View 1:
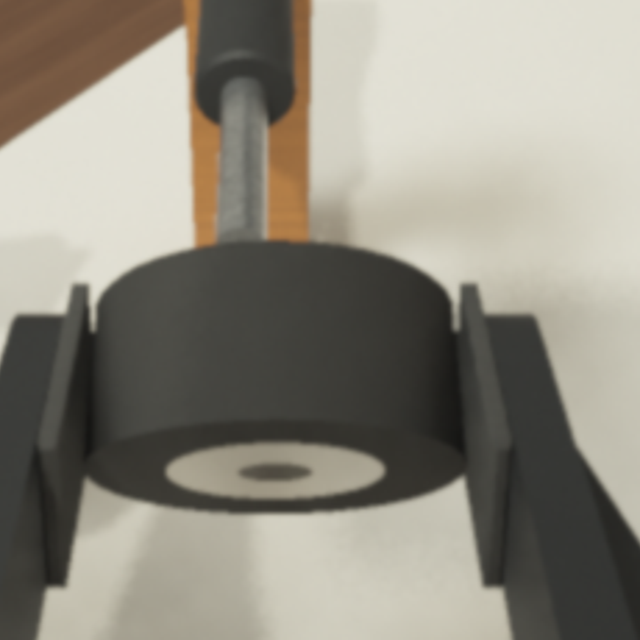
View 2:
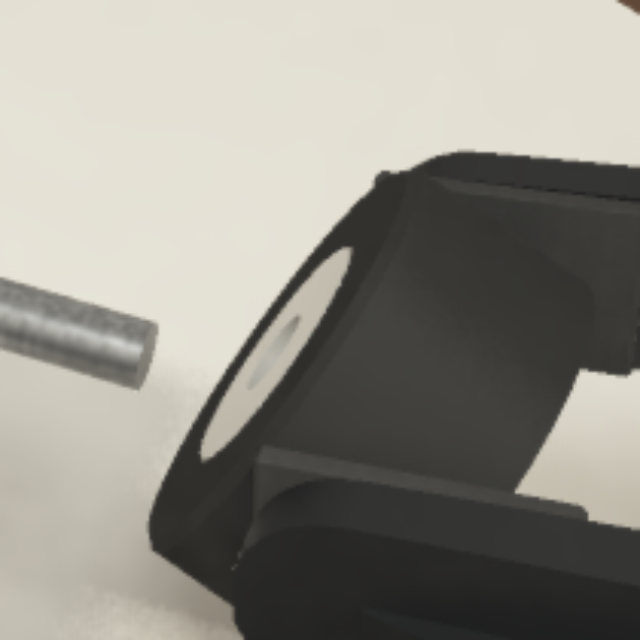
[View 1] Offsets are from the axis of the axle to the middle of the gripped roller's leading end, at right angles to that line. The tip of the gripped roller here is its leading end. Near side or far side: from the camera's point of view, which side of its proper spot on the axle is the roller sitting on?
Near side
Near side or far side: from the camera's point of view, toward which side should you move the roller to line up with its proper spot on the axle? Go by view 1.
Far side
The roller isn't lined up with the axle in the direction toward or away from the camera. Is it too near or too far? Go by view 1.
Too near
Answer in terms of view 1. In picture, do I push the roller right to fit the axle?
No
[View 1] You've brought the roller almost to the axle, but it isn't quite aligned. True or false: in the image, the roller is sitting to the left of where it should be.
False
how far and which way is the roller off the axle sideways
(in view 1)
3.3 mm right
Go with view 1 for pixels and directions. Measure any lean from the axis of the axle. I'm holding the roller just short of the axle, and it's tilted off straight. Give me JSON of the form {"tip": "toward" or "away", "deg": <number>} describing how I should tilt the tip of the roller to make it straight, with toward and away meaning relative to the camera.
{"tip": "away", "deg": 24}
